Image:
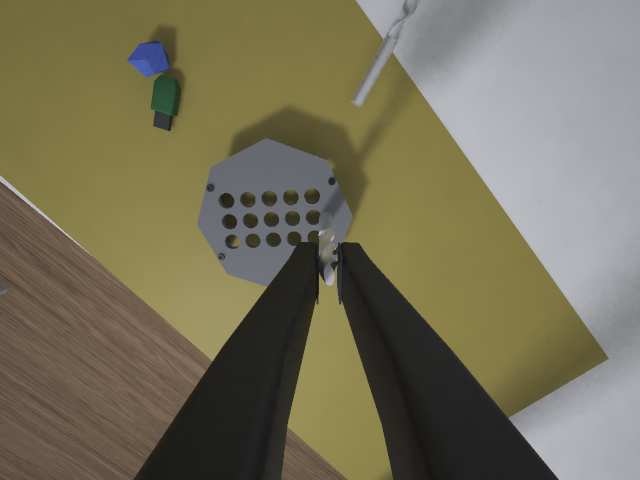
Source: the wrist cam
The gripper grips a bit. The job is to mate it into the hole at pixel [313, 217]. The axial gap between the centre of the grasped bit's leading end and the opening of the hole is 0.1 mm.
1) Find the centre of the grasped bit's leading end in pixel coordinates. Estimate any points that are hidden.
[325, 217]

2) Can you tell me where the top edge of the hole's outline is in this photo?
[313, 209]

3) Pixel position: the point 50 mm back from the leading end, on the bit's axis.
[326, 235]

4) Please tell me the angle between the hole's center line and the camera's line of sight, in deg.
12.5°

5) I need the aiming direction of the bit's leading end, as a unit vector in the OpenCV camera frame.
[0.00, -0.29, 0.96]

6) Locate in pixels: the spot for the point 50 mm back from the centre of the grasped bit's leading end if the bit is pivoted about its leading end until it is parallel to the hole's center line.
[326, 235]

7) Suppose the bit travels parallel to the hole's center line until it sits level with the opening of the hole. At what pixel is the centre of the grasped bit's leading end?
[325, 217]

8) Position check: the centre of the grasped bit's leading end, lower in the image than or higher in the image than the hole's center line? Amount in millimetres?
0 mm

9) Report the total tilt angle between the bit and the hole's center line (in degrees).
0.0°
